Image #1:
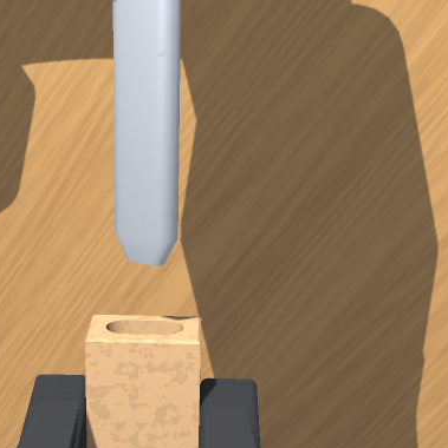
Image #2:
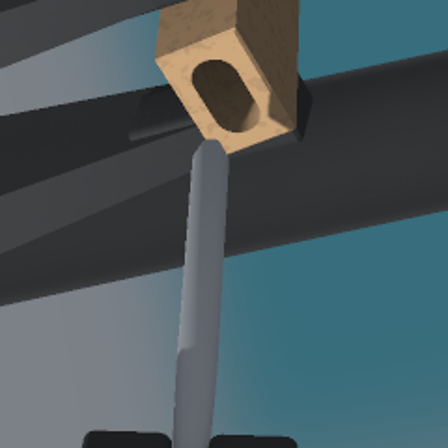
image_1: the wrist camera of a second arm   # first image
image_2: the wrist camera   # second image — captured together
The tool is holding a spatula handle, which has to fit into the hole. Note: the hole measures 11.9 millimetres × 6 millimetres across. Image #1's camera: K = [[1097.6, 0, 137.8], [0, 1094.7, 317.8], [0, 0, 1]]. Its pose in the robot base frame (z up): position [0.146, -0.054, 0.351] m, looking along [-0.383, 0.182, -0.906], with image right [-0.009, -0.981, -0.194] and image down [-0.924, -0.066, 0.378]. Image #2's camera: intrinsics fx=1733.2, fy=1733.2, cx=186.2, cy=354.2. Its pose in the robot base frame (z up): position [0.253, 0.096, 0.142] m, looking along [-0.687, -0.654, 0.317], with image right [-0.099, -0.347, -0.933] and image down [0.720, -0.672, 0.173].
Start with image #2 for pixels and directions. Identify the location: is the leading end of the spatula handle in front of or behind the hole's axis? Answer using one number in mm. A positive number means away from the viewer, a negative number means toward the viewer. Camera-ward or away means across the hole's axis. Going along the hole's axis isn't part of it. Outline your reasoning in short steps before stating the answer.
Image #2: leading end at (210, 158), hole at (226, 96)
Image #1: leading end at (145, 261), hole at (144, 327)
Let g be the gap along the axis, d the offset away from image #2's camera, and s the offset to the right in image #2
s ≈ -1.3 mm
In image #2 it looks 7.5 mm out along the axis: 0.6 g + 0.8 d = 7.5
In image #1 it looks 9.7 mm out along the axis: 0.94 g - 0.2 d + 0.29 s = 9.7
Solving: g = 11.0 mm, d = 1.2 mm
Answer: 1.2

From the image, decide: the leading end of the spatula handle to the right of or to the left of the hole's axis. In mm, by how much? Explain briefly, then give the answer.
Leading end at (210, 158), hole at (226, 96)
Gap along the axis ≈ 11.0 mm
Pushed straight in, it lands at (215, 102)
Its miss has a component of 10.6 px to the left
Scale that way ≈ 8.01 px/mm
Offset = 10.6 / 8.01 = 1.3 mm
Answer: 1.3 mm left

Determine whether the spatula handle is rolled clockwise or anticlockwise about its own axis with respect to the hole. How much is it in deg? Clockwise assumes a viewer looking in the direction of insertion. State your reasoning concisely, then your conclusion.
Across its leading end, its midline runs from (200, 157) to (221, 159)
Matched to the hole, that would run from (201, 162) to (220, 155)
So it's rolled about 31° clockwise
Answer: 31° clockwise

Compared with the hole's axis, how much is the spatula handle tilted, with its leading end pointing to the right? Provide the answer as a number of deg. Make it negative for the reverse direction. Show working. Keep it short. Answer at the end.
Leading end at (210, 158)
30 mm back along its center line: (199, 333)
If it were straight, that would be at (196, 333)
The difference has a component of 2.2 px to the right
At about 9.22 px/mm, that's 2.2 / 9.22 = 0.2 mm
Its back end leans asin(0.2 / 30) = 0° that way
Answer: 0
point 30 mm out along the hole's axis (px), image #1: (145, 131)
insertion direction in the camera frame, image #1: [0.00, 0.94, 0.34]
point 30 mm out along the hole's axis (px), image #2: (214, 258)
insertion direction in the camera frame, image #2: [0.06, -0.71, 0.70]
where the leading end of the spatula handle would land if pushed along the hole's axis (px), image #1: (145, 331)
